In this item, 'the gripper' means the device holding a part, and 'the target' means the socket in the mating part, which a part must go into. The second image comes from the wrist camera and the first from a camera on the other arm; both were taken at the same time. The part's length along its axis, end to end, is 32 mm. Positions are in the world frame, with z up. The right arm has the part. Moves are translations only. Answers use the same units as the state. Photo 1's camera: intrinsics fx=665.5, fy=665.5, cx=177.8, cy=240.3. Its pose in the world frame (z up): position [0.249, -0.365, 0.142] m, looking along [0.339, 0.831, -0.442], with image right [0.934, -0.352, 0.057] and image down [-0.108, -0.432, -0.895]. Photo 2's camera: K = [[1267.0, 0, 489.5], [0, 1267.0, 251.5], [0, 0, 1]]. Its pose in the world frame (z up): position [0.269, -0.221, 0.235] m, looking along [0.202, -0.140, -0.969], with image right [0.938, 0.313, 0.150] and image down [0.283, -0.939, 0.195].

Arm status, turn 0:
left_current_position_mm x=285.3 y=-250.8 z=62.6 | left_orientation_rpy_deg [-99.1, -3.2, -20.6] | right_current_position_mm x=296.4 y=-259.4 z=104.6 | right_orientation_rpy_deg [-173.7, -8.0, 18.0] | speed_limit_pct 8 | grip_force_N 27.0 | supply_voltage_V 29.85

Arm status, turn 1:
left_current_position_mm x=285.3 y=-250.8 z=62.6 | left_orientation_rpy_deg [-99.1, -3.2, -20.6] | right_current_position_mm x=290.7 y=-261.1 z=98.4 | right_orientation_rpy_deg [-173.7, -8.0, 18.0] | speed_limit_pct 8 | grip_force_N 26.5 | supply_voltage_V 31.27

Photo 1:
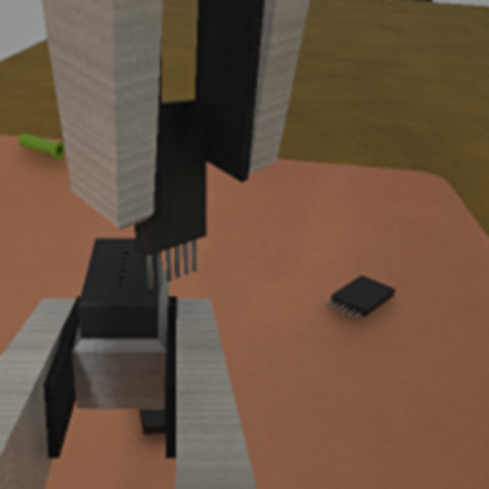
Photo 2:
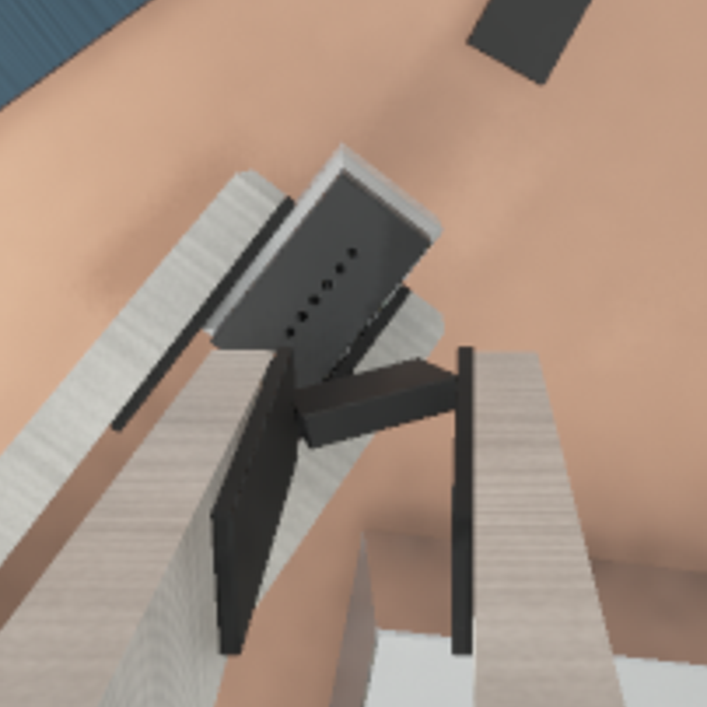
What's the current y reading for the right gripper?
-261.1 mm
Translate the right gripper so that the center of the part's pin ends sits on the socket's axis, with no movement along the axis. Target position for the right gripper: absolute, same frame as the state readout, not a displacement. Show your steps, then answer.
Now at x=290.7 y=-261.1 z=98.4
Move by x=-6.8 y=9.7 z=-0.5
x: 290.7 - 6.8 = 283.9
y: -261.1 + 9.7 = -251.4
z: 98.4 - 0.5 = 97.9
Answer: x=283.9 y=-251.4 z=97.9
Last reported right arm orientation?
[-173.7, -8.0, 18.0]
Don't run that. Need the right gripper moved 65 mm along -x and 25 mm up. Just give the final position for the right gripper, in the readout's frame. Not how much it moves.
x=225.7 y=-261.1 z=123.4
